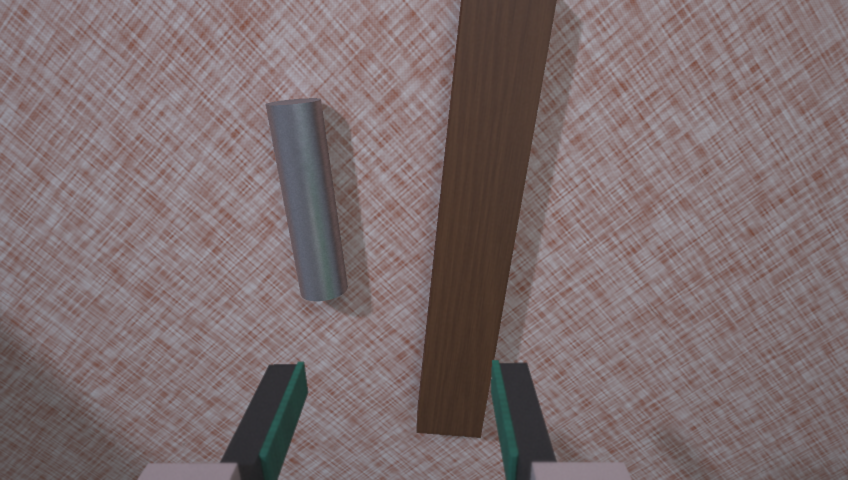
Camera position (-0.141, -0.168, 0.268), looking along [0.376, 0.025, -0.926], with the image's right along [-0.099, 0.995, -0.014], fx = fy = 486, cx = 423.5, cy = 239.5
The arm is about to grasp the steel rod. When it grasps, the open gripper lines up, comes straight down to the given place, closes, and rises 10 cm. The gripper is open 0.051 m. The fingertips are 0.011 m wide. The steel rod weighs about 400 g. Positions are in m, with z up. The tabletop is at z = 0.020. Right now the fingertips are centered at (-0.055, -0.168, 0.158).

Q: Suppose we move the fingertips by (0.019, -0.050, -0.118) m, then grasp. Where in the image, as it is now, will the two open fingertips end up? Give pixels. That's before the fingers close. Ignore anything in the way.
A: (263, 251) and (362, 250)

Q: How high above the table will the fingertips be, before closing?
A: 0.020 m

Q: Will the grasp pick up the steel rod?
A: No
